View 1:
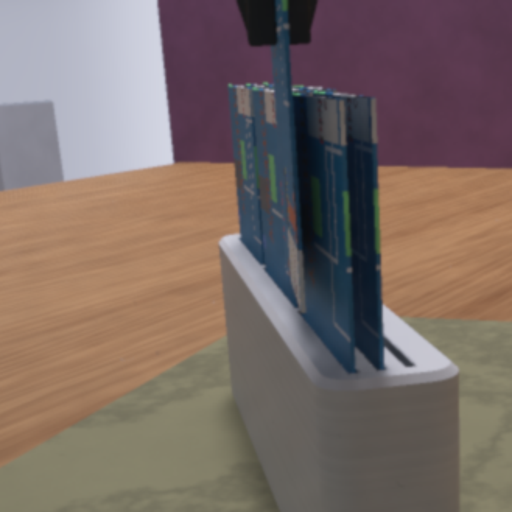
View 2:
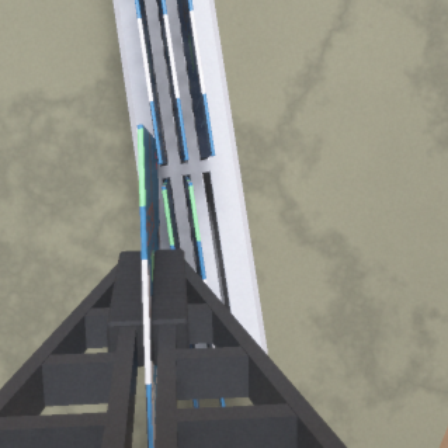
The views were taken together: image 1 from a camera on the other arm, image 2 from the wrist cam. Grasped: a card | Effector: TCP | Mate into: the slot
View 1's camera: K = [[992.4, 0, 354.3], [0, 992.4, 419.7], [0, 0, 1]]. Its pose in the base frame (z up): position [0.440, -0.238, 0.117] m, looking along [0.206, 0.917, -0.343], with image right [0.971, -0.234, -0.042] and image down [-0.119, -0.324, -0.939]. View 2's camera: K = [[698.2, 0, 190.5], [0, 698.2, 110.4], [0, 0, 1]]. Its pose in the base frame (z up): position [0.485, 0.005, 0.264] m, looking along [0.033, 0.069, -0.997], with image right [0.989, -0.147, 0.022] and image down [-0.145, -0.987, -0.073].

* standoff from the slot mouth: 9.8 mm
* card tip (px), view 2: (158, 238)
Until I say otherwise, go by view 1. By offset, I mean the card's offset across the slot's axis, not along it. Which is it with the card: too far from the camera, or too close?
Too far from the camera, 8.3 mm.
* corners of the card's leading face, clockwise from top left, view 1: (285, 265), (289, 264), (305, 311), (300, 312)
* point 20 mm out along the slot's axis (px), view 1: (373, 244)
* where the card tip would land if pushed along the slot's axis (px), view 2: (159, 234)
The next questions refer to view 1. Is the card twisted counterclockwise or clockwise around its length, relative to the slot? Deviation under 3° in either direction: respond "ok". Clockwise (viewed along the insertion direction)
clockwise
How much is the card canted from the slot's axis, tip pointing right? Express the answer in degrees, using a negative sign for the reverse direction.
0
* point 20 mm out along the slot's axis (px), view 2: (225, 278)
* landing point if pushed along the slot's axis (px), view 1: (297, 327)
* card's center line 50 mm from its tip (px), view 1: (279, 54)
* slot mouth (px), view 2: (220, 266)
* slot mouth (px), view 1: (376, 332)
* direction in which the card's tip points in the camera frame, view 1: [0.04, 0.94, 0.34]
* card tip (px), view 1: (294, 286)
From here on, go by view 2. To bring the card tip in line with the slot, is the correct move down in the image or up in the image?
down
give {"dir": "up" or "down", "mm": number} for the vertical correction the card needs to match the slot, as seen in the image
{"dir": "down", "mm": 9.3}
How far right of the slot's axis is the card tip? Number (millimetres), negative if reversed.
-17.7
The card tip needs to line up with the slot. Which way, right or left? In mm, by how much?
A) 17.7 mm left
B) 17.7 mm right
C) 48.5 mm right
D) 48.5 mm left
B
